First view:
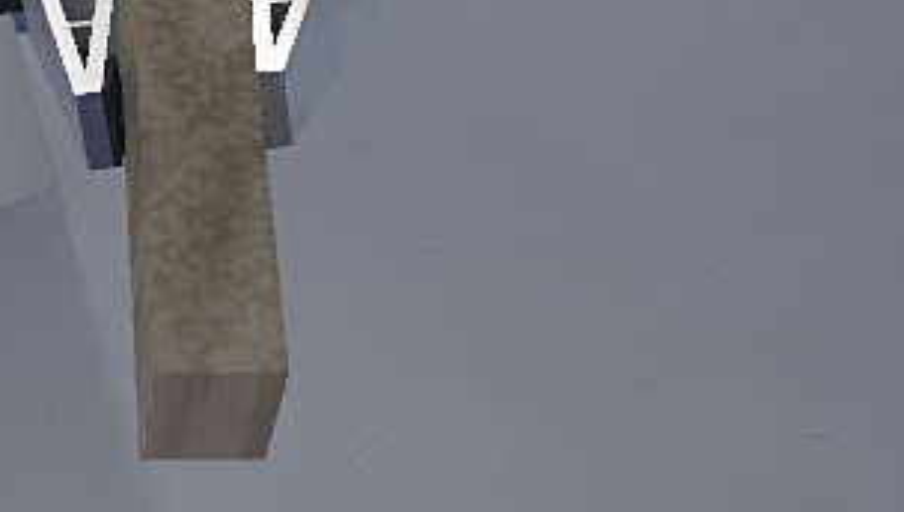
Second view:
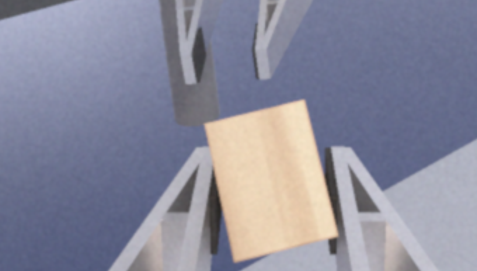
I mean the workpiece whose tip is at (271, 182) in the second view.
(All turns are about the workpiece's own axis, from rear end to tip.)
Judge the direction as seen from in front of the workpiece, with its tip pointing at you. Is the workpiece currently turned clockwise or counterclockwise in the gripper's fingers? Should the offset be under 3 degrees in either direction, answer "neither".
Clockwise

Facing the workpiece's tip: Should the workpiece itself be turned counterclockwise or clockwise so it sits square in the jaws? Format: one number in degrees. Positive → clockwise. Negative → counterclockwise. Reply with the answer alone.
-14

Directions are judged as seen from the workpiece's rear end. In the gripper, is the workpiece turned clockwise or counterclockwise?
Counterclockwise

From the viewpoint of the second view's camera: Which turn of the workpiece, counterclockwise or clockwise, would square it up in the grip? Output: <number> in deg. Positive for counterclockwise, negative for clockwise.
-14
